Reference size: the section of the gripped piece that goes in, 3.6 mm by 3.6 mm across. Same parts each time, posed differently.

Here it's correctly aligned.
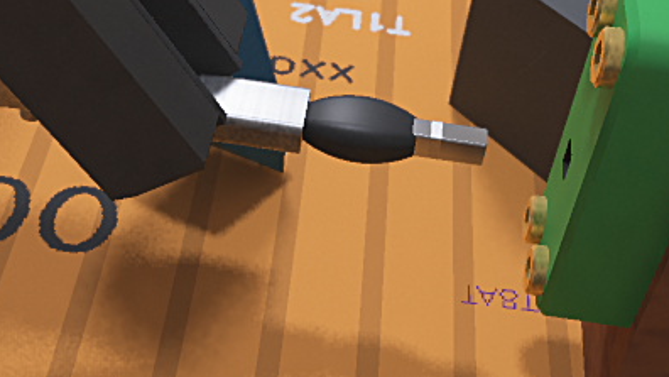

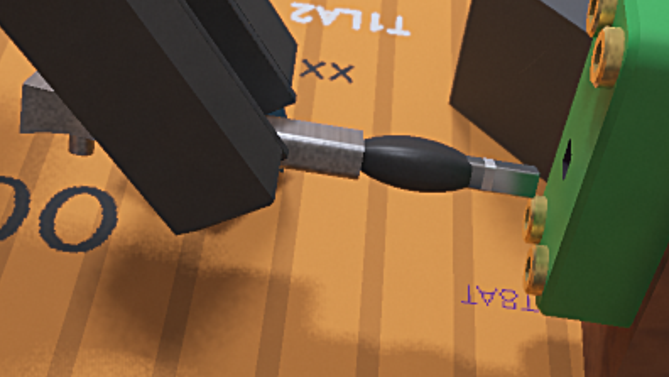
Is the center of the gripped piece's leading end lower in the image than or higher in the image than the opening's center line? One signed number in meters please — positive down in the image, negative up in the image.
0.0036
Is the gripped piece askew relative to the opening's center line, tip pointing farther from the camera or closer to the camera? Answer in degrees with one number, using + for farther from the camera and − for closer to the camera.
4
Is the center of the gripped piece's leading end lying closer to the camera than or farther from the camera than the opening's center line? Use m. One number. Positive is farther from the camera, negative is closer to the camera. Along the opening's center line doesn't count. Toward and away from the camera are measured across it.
0.0032
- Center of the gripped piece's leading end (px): (535, 182)

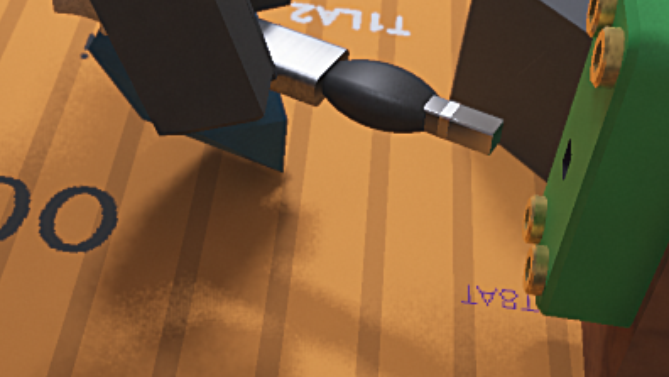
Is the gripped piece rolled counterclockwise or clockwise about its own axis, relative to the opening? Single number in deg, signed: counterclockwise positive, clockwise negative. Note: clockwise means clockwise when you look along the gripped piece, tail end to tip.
0
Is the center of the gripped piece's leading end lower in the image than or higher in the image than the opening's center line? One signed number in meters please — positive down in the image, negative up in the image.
-0.0014
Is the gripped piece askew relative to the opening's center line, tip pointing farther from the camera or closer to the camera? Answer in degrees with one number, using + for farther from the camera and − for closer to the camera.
-20
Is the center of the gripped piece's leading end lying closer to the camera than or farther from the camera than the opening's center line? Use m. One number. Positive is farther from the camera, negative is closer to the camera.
-0.0053
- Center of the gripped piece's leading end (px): (496, 138)

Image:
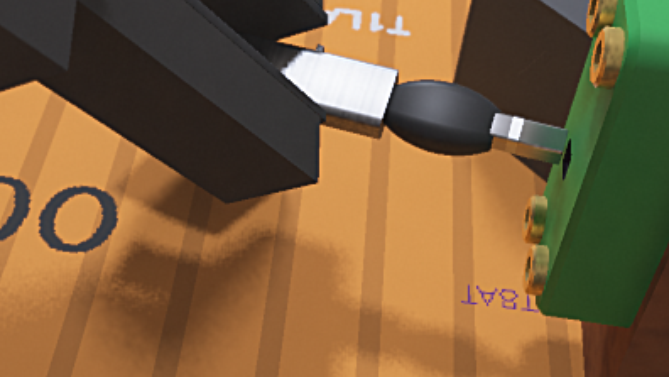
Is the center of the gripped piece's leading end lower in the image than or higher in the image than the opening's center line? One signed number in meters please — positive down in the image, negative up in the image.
-0.0015
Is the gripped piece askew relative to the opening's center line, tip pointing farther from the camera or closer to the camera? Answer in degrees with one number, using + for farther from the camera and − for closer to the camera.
-9
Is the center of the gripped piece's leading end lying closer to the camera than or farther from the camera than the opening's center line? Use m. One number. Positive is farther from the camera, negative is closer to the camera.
0.0004
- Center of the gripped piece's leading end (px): (563, 147)

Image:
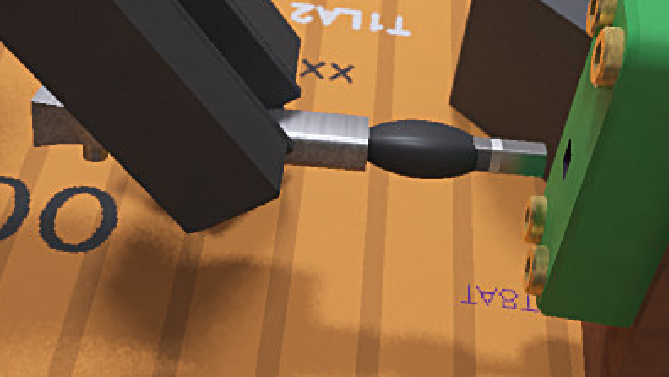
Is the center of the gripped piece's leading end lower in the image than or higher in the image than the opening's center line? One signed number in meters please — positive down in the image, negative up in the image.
0.0005
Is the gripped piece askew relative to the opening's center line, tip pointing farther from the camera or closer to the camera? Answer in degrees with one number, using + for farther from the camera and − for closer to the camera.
1
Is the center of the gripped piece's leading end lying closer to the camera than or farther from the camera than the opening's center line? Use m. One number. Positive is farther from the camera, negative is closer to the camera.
0.0036
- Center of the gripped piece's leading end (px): (543, 160)

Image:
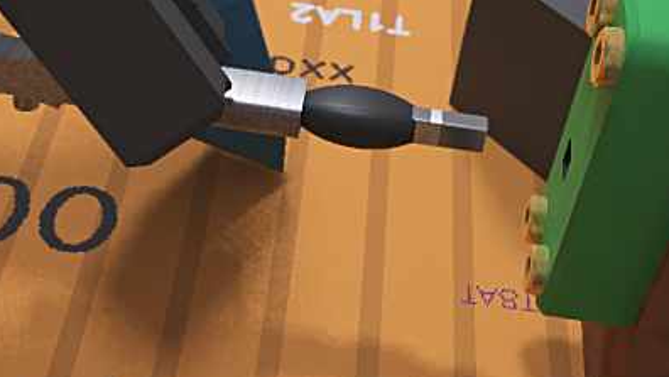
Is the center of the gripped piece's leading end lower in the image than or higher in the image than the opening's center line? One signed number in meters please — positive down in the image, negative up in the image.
-0.0015
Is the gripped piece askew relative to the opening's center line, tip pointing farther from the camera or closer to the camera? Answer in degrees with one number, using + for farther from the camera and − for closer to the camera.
0
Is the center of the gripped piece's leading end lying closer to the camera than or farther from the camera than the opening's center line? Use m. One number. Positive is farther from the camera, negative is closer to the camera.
-0.0013
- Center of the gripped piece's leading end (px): (484, 135)

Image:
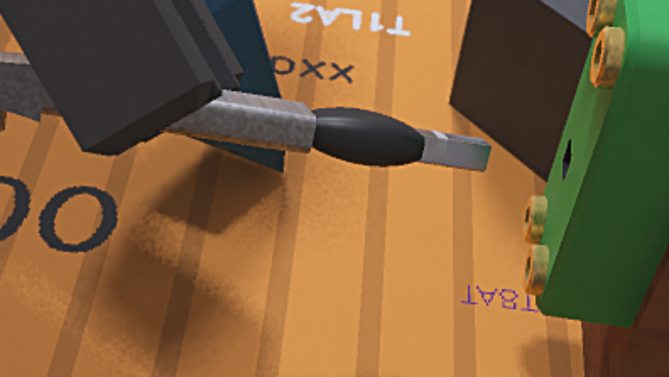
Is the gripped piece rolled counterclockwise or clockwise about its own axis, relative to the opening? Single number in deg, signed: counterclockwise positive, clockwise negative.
27
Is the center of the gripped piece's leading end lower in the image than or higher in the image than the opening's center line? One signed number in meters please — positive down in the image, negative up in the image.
0.0010
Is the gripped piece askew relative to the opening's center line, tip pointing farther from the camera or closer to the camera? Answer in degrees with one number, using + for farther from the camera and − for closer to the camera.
16
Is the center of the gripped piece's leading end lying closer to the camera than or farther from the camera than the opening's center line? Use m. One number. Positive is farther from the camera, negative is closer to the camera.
-0.0033
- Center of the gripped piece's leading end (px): (483, 155)

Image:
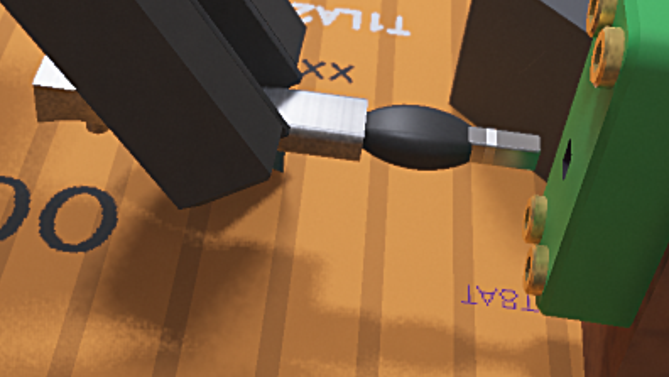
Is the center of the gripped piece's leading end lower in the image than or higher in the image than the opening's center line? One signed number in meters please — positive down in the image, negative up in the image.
-0.0002
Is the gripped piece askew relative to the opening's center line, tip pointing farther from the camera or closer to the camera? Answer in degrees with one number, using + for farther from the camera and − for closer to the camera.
1
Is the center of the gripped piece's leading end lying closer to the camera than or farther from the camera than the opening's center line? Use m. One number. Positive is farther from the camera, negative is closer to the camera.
0.0060
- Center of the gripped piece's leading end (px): (536, 153)
